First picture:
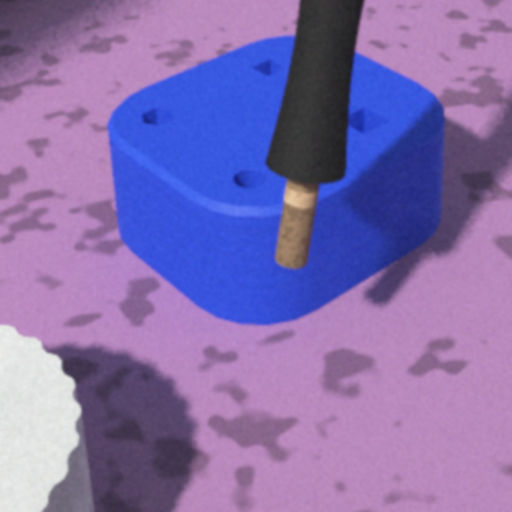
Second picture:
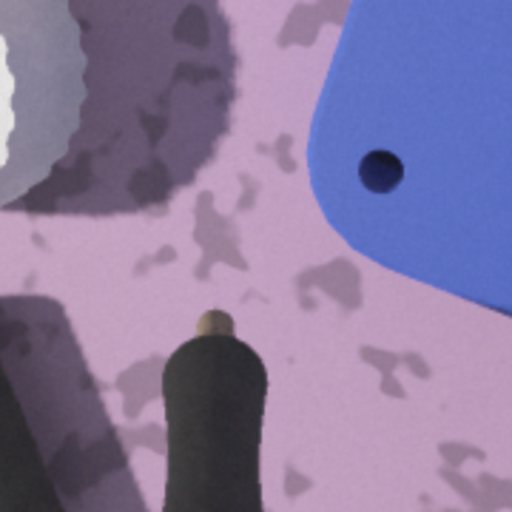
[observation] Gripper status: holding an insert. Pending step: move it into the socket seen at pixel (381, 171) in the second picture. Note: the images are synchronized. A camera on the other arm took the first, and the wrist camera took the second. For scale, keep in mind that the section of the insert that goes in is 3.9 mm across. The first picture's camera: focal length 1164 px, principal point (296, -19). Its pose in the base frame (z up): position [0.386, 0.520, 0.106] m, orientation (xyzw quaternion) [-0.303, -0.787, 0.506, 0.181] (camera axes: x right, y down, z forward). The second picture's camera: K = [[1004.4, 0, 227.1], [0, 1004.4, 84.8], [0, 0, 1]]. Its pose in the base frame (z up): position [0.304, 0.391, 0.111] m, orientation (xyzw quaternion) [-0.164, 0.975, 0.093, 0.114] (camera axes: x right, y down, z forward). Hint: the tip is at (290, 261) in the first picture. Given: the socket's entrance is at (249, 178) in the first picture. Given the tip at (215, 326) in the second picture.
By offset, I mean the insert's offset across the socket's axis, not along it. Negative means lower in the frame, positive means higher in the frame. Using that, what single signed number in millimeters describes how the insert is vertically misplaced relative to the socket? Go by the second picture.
-16.0 mm
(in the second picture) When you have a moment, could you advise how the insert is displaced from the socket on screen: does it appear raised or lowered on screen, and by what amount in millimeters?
Lowered, 16.0 mm
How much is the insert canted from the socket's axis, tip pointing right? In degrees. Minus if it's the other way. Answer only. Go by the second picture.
-15
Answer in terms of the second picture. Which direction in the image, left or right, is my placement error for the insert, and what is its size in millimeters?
Left, 15.7 mm
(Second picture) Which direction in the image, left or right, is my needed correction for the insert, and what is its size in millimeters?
Right, 15.7 mm
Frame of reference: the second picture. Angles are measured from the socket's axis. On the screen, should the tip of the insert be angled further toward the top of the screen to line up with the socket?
No
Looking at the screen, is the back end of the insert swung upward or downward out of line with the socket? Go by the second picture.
downward
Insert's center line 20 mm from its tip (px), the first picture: (316, 100)
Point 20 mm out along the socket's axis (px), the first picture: (243, 47)
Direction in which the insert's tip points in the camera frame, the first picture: [-0.14, 0.96, 0.23]
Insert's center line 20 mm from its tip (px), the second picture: (214, 431)
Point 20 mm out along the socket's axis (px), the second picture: (353, 230)
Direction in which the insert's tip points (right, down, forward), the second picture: [0.00, -0.19, 0.98]
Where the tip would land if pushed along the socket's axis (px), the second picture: (224, 314)
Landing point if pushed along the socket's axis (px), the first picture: (291, 283)
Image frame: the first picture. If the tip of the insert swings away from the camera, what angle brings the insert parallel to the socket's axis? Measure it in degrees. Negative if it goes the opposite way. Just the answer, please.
11
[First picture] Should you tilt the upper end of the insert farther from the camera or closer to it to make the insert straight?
closer
